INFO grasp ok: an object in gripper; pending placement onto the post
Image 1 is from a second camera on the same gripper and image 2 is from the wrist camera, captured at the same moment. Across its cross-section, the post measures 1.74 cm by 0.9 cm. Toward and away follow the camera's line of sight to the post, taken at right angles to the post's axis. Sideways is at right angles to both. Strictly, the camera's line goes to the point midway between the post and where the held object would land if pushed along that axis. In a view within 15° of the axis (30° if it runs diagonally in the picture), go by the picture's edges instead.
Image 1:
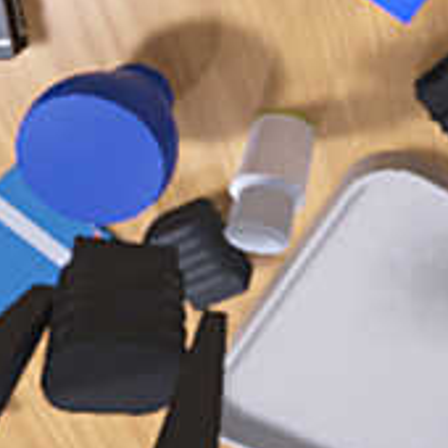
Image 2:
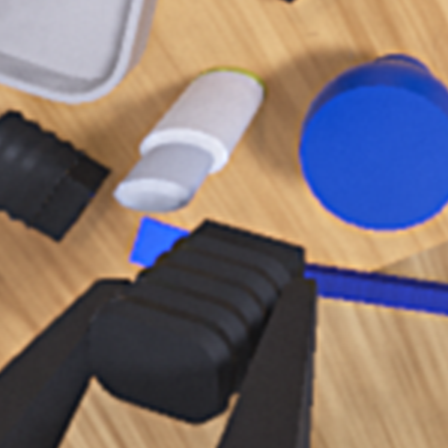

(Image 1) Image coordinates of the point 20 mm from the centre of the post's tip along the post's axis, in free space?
(243, 291)
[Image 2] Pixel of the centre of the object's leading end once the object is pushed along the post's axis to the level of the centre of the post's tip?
(275, 209)
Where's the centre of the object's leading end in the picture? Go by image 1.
(122, 265)
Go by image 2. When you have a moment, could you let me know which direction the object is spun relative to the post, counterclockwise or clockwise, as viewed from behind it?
Clockwise
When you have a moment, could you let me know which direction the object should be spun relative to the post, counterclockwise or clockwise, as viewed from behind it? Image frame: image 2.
Counterclockwise
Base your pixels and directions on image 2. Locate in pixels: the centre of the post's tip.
(150, 201)
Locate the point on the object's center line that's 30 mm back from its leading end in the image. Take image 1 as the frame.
(116, 362)
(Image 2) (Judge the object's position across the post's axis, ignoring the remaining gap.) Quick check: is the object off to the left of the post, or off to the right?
It's off to the right.
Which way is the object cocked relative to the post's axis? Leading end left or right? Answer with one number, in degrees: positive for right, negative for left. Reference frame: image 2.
13
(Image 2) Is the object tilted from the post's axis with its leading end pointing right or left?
right
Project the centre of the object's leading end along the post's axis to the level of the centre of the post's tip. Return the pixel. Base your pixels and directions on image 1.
(147, 216)
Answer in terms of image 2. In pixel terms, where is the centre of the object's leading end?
(253, 261)
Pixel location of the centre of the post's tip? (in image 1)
(256, 242)
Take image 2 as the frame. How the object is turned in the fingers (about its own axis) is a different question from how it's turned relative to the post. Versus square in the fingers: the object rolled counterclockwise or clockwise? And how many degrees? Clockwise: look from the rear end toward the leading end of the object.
clockwise, 9°
